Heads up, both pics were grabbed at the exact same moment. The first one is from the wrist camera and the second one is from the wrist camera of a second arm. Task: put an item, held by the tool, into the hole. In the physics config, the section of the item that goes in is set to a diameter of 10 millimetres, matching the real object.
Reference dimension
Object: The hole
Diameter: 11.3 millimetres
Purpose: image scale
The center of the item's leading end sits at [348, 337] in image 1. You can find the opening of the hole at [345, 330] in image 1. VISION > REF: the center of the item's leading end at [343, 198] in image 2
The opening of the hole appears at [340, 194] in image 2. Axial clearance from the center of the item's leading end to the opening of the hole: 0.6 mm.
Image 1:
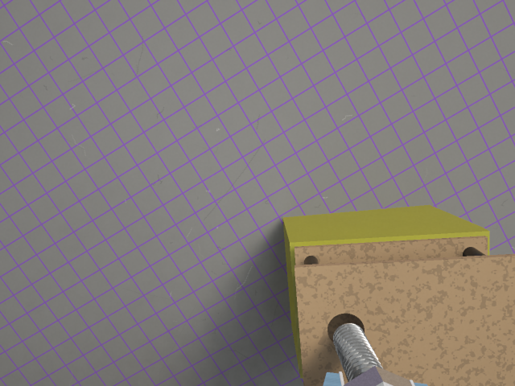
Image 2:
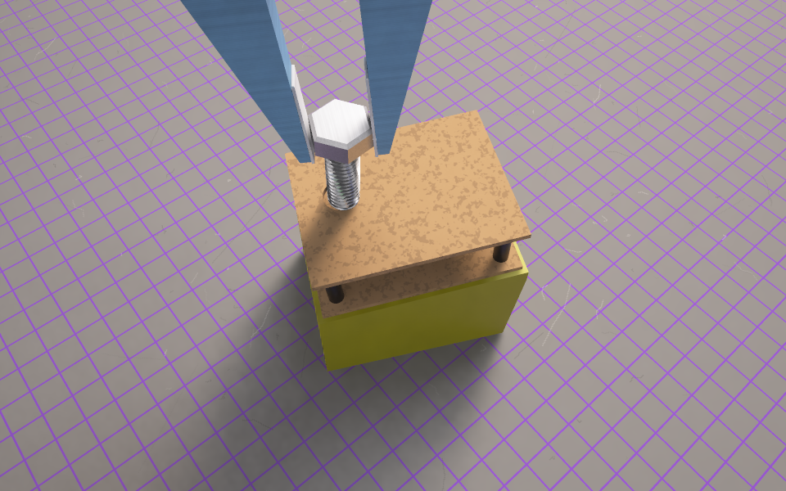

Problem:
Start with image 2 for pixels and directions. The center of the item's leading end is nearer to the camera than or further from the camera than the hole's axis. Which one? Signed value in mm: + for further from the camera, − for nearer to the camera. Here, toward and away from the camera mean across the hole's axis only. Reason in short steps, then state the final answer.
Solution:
Image 2: tip at [343, 198], hole at [340, 194]
Image 1: tip at [348, 337], hole at [345, 330]
Let g be the gap along the axis, d the offset away from image 2's camera, and s the offset to the right in image 2
s ≈ 0.6 mm
In image 2 it looks -1.1 mm out along the axis: 0.6 g + 0.8 d = -1.1
In image 1 it looks 2.0 mm out along the axis: 0.5 g - 0.85 d + 0.17 s = 2.0
Solving: g = 0.6 mm, d = -1.9 mm
Final answer: -1.9
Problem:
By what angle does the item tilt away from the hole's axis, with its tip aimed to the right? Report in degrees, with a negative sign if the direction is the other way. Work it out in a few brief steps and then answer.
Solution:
Tip at [343, 198]
30 mm back along its center line: [341, 130]
If it were straight, that would be at [329, 131]
The difference has a component of 11.9 px to the right
At about 3.83 px/mm, that's 11.9 / 3.83 = 3.1 mm
Its tail end leans asin(3.1 / 30) = 6° that way, so its tip points to the left
Final answer: -6
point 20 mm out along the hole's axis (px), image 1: [356, 370]
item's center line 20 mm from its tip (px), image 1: [367, 379]
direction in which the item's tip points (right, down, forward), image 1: [-0.01, -0.17, 0.98]
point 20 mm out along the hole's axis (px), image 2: [331, 152]
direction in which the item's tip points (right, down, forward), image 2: [-0.05, 0.52, 0.86]
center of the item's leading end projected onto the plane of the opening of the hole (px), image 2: [343, 199]
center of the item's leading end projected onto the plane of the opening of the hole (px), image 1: [348, 336]
